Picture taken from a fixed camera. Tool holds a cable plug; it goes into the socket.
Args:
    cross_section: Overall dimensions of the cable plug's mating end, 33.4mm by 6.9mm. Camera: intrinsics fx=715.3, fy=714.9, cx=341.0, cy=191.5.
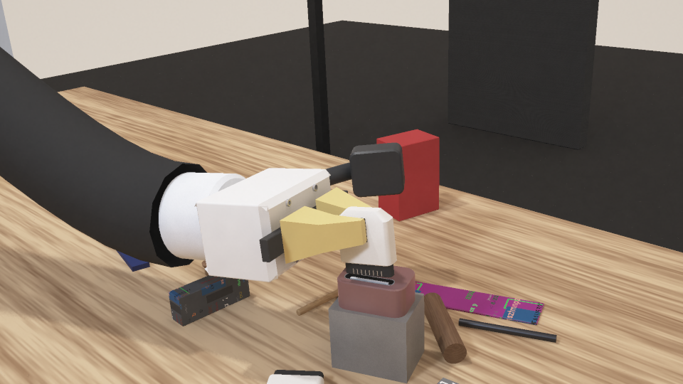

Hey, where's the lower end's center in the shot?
[370, 273]
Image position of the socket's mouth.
[369, 279]
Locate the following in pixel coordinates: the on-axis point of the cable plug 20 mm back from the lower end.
[367, 244]
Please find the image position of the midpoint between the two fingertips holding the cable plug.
[370, 226]
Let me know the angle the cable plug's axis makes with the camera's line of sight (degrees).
68
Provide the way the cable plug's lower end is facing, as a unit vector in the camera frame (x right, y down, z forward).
[0.11, 0.96, 0.27]
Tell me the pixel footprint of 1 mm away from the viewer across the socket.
0.7
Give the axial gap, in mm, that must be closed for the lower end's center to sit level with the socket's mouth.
8.1 mm
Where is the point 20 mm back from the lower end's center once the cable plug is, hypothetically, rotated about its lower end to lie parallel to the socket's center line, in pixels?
[369, 245]
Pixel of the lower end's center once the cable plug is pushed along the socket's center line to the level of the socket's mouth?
[370, 284]
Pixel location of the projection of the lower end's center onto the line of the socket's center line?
[368, 268]
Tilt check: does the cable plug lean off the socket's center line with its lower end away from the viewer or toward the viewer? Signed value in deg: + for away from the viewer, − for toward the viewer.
-6
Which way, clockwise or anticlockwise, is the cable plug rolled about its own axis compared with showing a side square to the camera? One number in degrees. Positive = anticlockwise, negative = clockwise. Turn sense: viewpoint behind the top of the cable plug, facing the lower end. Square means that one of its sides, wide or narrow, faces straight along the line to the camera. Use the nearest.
-28
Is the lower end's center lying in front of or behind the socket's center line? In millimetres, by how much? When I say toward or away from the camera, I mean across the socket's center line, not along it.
7.5 mm in front
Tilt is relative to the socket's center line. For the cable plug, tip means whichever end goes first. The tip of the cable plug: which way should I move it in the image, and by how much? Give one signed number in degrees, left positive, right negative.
4°
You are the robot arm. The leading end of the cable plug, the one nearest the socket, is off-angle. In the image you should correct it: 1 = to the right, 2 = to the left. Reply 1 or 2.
2
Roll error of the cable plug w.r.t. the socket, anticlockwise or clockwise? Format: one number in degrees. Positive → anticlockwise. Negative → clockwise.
-5
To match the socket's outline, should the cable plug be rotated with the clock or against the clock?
against
